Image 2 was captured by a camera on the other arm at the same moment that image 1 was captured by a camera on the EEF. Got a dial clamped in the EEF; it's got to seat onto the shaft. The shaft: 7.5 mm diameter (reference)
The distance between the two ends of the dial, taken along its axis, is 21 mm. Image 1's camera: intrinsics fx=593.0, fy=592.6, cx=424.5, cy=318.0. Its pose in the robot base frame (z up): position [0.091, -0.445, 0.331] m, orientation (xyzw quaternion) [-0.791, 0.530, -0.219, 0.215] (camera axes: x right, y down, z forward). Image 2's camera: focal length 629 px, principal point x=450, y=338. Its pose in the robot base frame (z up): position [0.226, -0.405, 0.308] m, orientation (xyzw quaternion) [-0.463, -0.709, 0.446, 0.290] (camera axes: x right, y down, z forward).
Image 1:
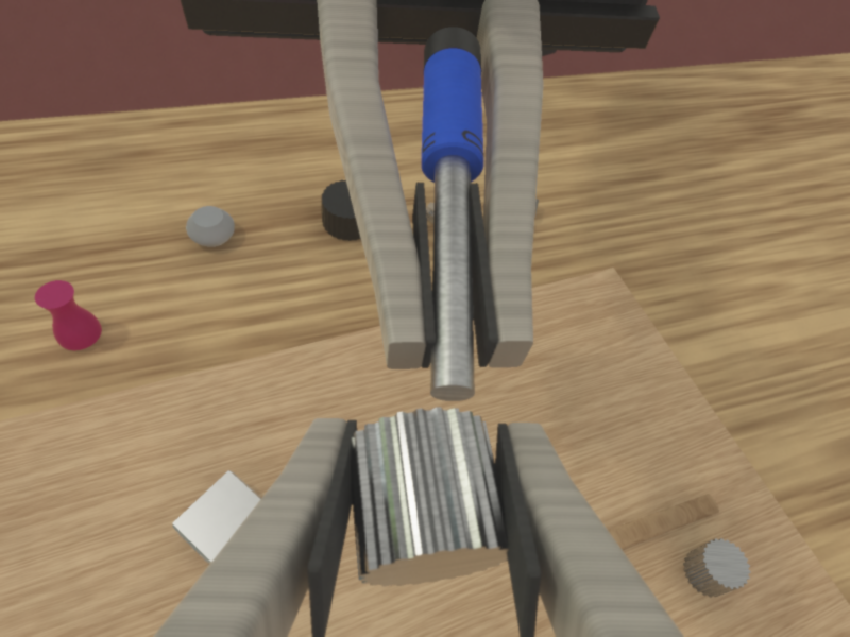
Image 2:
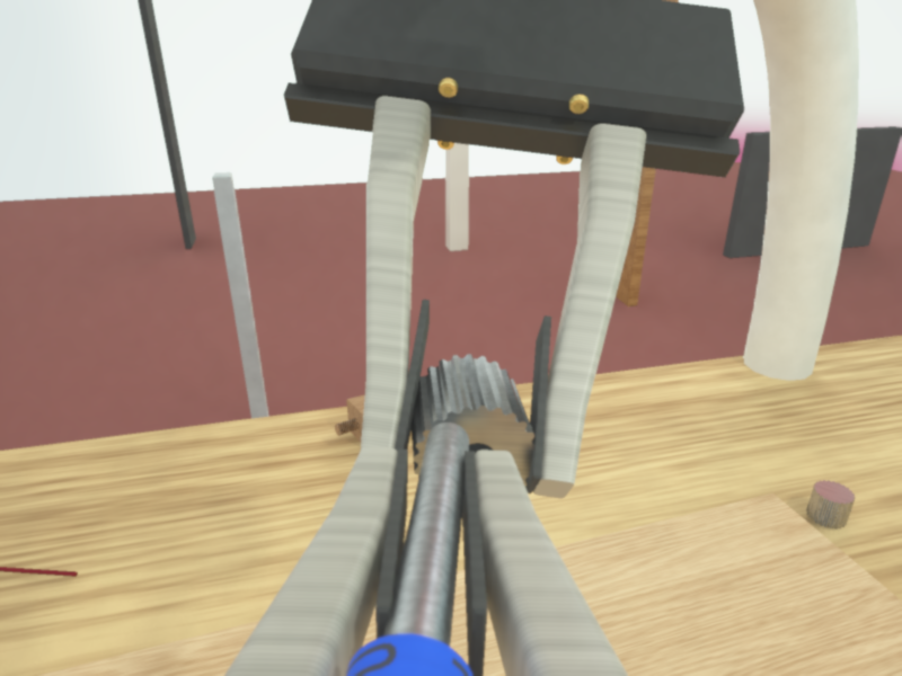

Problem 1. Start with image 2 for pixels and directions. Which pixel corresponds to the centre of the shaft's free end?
x=448, y=441
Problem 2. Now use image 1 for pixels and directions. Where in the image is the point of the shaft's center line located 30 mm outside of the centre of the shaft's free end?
x=452, y=587
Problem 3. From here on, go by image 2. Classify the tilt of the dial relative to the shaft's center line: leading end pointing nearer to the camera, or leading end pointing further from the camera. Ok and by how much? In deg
4° further
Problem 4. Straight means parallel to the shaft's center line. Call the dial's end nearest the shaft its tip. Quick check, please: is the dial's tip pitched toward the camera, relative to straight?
No
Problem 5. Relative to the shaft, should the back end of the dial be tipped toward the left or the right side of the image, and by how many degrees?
Toward the right side, 10 degrees
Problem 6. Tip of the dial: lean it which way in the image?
Left
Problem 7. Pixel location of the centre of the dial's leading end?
x=476, y=459
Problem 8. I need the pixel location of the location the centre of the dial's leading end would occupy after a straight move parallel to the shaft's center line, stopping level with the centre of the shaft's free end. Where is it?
x=475, y=476
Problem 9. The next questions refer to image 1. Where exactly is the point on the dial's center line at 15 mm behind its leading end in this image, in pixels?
x=431, y=525
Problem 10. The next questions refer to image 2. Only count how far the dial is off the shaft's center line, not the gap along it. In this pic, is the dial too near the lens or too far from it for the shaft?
Too far
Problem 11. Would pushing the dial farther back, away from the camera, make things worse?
Yes
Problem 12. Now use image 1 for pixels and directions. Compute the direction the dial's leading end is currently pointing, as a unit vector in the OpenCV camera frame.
[-0.15, -0.83, 0.54]
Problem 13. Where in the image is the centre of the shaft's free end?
x=452, y=393
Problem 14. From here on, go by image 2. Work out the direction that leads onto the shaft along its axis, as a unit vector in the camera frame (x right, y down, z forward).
[-0.07, 0.33, -0.94]
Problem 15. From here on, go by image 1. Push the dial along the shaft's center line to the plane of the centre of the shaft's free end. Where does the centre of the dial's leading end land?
x=418, y=406
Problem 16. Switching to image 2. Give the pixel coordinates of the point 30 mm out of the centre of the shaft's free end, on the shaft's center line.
x=458, y=376
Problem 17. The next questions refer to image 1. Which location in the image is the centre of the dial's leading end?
x=417, y=438
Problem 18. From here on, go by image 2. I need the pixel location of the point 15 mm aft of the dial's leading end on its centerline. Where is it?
x=467, y=418
